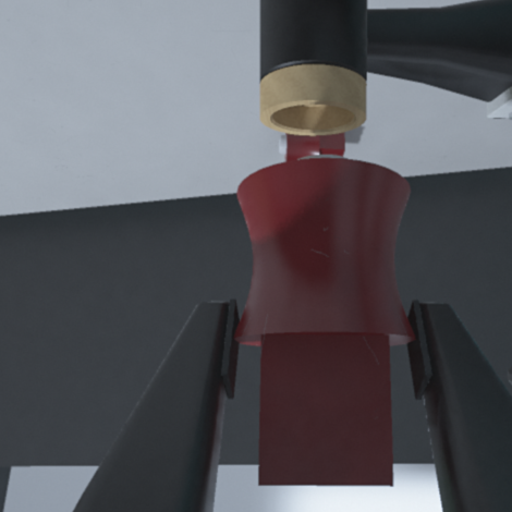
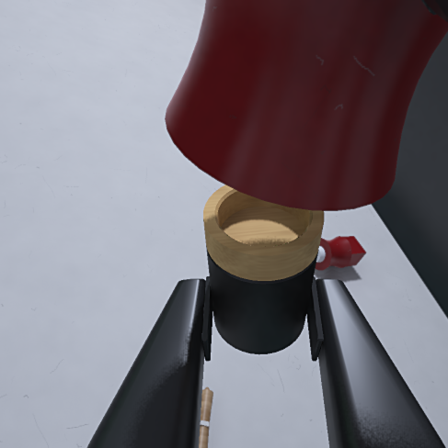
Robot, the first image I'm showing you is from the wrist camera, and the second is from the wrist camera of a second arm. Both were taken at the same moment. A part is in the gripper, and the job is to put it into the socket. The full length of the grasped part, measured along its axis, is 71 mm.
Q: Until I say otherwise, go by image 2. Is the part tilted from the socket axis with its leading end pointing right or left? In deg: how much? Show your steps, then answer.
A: Leading end at (273, 167)
20 mm back along its center line: (307, 58)
If it were straight, that would be at (280, 57)
The difference has a component of 28.0 px right
At about 6.42 px/mm, that's 28.0 / 6.42 = 4.4 mm
Its back end leans asin(4.4 / 20) = 13° that way, so its leading end points left
Answer: 13° left
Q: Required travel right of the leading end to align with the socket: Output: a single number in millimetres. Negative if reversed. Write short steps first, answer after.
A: Leading end at (273, 167), socket at (263, 212)
Gap along the axis ≈ 13.2 mm
Pushed straight in, it lands at (270, 219)
Its miss has a component of 7.5 px right
Scale that way ≈ 4.57 px/mm
Offset = 7.5 / 4.57 = 1.6 mm
Answer: -1.6
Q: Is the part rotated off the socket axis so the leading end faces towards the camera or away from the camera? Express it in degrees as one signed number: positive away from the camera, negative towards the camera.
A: -2
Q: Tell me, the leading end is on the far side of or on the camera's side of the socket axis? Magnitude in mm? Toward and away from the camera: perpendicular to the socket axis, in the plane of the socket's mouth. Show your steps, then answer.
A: Image 2: leading end at (273, 167), socket at (263, 212)
Image 1: leading end at (322, 171), socket at (313, 119)
Let g be the gap along the axis, d the offset away from image 2's camera, and s the offset to the right in image 2
s ≈ 1.6 mm
In image 2 it looks 8.6 mm out along the axis: 0.76 g + 0.64 d - 0.01 s = 8.6
In image 1 it looks 2.5 mm across the axis (right is positive): -0.98 d + 0.2 s = 2.5
Solving: g = 13.2 mm, d = -2.2 mm
Answer: 2.2 mm to the camera's side
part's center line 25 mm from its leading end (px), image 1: (323, 268)
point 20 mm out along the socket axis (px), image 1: (312, 199)
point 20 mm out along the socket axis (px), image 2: (266, 128)
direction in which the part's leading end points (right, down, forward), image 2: [-0.21, 0.66, 0.72]
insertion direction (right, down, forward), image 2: [0.01, 0.66, 0.76]
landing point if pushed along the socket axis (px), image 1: (323, 118)
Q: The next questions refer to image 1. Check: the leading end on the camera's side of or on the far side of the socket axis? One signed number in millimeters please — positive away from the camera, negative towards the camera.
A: -1.1
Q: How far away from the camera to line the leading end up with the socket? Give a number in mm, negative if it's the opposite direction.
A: +1.1
